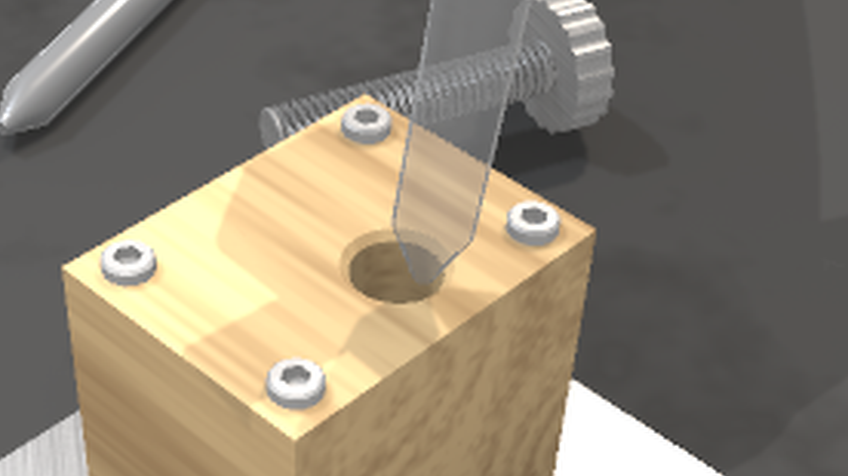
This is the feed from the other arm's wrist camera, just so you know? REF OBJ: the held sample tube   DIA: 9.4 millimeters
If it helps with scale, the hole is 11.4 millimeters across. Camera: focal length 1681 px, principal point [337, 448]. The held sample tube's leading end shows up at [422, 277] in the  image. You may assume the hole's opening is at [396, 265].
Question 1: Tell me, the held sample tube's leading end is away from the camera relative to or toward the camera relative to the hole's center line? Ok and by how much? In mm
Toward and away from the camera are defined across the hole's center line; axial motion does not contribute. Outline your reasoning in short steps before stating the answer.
Tip at [422, 277], hole at [396, 265]
Gap along the axis ≈ 1.6 mm
Pushed straight in, it lands at [421, 287]
Its miss has a component of 20.8 px toward the camera
Scale that way ≈ 5.58 px/mm
Offset = 20.8 / 5.58 = 3.7 mm
Final answer: Toward, 3.7 mm

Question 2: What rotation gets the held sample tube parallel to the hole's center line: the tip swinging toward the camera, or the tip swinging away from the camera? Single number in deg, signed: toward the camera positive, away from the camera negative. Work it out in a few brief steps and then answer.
Tip at [422, 277]
30 mm back along its center line: [465, 73]
If it were straight, that would be at [440, 53]
The difference has a component of 16.4 px toward the camera
At about 5.54 px/mm, that's 16.4 / 5.54 = 3.0 mm
Its top leans asin(3.0 / 30) = 6° that way, so its tip points away from the camera
Final answer: 6

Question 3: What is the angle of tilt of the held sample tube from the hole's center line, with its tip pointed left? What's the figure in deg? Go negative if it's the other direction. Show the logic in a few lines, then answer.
Tip at [422, 277]
30 mm back along its center line: [465, 73]
If it were straight, that would be at [440, 53]
The difference has a component of 26.2 px right
At about 9.83 px/mm, that's 26.2 / 9.83 = 2.7 mm
Its top leans asin(2.7 / 30) = 5° that way, so its tip points left
Final answer: 5
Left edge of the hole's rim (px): [348, 261]
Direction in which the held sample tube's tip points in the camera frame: [-0.10, 0.61, 0.79]
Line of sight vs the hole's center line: 50 deg
